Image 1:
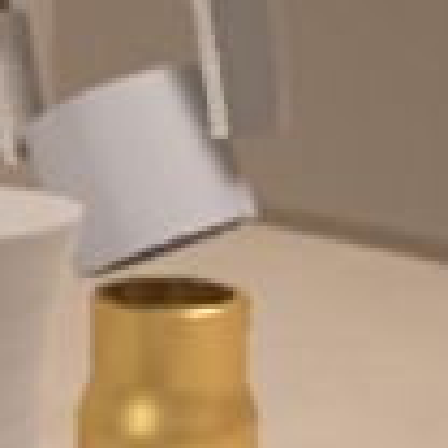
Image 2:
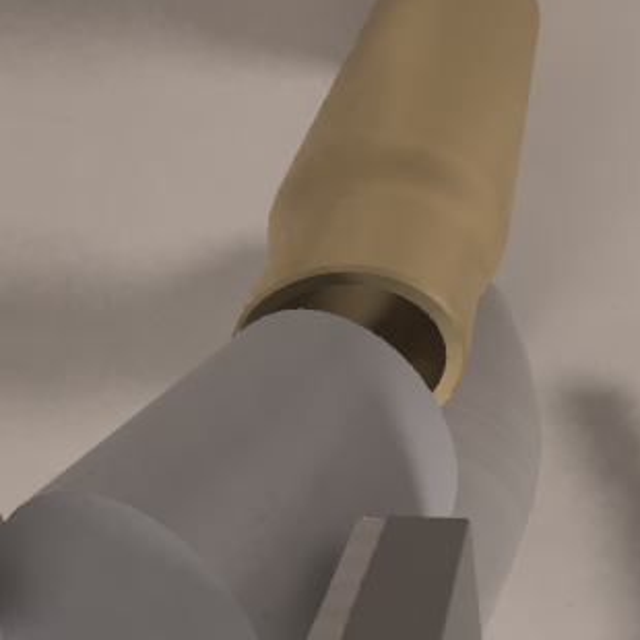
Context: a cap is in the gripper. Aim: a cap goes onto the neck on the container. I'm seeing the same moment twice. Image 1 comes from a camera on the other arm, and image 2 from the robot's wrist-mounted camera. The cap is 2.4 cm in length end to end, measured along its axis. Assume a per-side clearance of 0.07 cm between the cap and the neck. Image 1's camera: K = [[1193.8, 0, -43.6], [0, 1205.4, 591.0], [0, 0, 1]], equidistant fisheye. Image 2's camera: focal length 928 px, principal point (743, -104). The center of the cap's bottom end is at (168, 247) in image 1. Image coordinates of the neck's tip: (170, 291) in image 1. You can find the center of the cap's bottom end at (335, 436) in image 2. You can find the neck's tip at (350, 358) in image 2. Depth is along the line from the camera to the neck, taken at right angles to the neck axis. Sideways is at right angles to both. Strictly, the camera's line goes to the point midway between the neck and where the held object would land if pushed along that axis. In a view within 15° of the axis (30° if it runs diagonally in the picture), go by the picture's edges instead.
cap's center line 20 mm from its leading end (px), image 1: (120, 124)
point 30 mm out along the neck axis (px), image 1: (172, 95)
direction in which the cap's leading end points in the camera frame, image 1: [0.35, 0.92, 0.15]
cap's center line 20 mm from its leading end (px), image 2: (166, 613)
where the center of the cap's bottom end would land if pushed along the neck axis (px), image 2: (354, 376)
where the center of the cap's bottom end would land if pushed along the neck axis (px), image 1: (167, 295)
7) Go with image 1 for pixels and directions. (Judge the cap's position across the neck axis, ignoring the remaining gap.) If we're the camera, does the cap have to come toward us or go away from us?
away from us
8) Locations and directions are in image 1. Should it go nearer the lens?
No
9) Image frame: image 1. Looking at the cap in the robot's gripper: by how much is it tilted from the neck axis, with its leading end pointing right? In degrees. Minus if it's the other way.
21
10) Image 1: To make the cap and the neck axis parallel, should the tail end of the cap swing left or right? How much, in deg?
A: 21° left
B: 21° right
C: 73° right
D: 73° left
B
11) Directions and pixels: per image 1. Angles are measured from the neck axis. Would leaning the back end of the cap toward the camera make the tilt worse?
No
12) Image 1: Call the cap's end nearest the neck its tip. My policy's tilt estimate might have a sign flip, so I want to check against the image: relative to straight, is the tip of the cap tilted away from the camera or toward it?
The tip is tilted toward the camera.
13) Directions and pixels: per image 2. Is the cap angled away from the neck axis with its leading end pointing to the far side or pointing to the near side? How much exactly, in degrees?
far side, 1°
